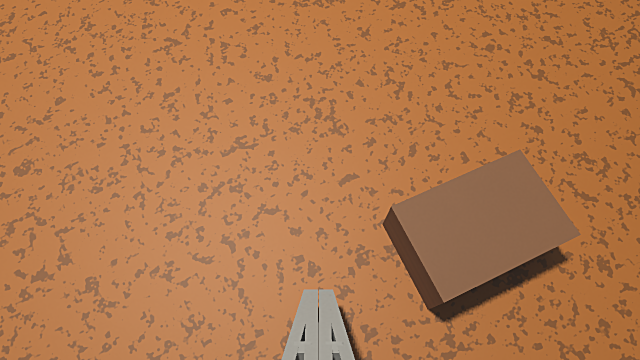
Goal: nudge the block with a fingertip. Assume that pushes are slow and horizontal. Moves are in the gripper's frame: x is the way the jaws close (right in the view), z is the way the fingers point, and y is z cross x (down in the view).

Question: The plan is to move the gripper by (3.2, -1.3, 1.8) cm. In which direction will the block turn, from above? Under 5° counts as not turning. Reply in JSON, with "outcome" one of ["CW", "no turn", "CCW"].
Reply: {"outcome": "CW"}

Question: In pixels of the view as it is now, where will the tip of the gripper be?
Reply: (424, 226)

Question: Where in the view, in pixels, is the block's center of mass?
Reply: (474, 229)

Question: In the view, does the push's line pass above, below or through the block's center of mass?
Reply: Above it
